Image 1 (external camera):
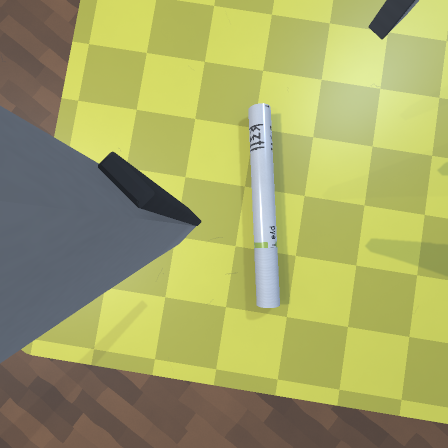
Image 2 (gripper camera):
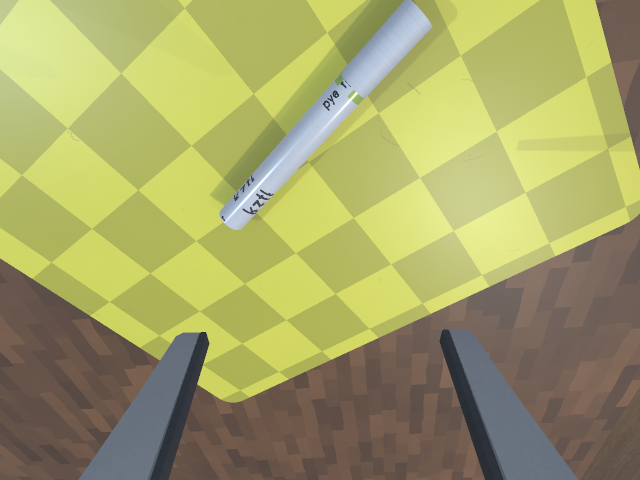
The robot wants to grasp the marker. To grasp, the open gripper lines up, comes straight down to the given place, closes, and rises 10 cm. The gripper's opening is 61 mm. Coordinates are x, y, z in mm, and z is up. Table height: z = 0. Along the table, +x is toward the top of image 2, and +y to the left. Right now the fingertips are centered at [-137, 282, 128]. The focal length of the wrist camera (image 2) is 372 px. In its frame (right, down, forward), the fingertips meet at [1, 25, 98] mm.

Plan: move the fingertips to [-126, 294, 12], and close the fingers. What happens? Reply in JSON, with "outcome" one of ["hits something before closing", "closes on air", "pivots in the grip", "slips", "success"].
{"outcome": "slips"}
